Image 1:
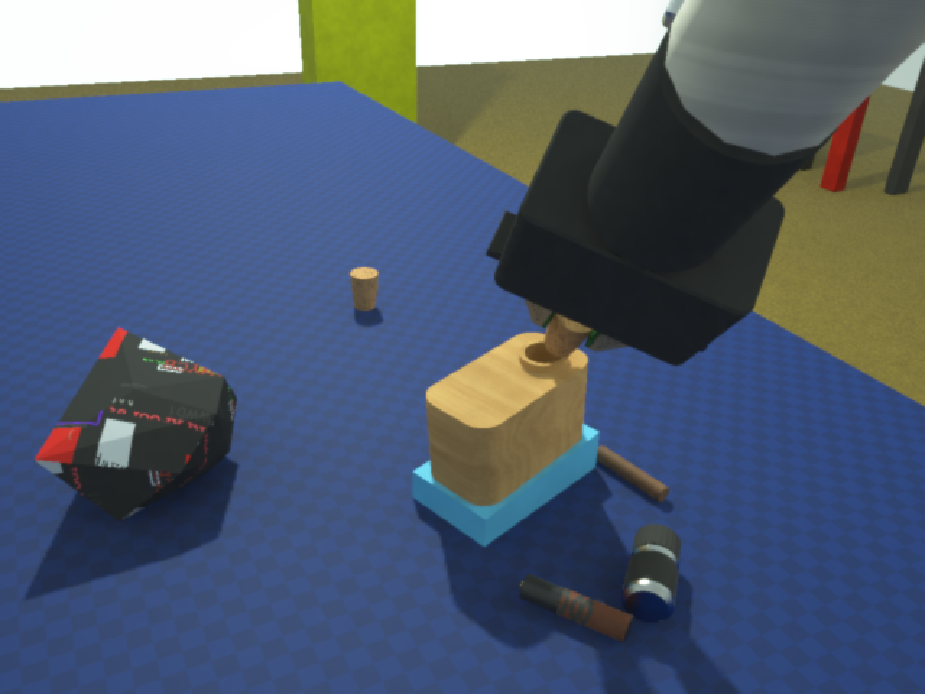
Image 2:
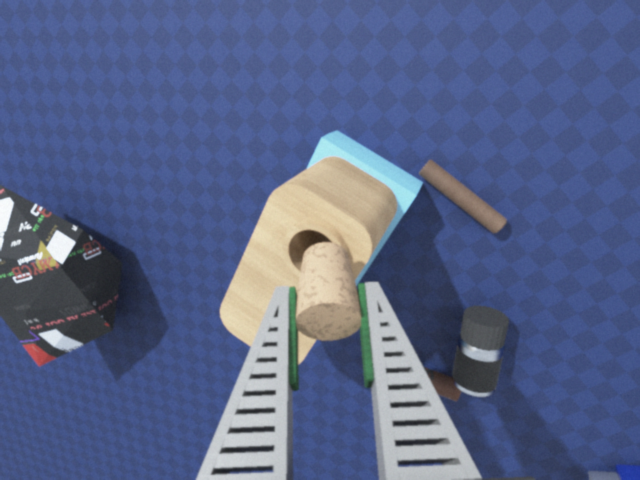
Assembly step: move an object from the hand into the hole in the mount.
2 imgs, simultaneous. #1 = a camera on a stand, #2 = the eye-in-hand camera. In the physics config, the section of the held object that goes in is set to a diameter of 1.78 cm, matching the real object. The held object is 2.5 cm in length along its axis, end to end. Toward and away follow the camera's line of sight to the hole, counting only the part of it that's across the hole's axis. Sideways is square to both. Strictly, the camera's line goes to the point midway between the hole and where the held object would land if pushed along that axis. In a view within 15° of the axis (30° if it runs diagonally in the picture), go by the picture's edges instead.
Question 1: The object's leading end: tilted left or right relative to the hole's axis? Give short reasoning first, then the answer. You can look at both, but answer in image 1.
Leading end at [559, 342]
10 mm back along its center line: [566, 331]
If it were straight, that would be at [560, 323]
The difference has a component of 6.3 px right
At about 2.27 px/mm, that's 6.3 / 2.27 = 2.8 mm
Its rear end leans asin(2.8 / 10) = 16° that way, so its leading end points left
=> Left
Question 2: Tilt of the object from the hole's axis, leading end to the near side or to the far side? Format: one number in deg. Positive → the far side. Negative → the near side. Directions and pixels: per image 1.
26
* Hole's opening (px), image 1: [544, 352]
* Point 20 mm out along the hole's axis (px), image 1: [545, 314]
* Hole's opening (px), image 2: [312, 254]
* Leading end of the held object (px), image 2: [325, 258]
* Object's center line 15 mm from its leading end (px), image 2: [327, 295]
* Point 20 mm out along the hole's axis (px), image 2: [288, 281]
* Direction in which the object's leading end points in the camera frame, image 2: [-0.03, -0.71, 0.70]
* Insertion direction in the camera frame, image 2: [0.35, -0.39, 0.85]
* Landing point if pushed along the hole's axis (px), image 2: [330, 251]
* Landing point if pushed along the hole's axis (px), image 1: [559, 352]
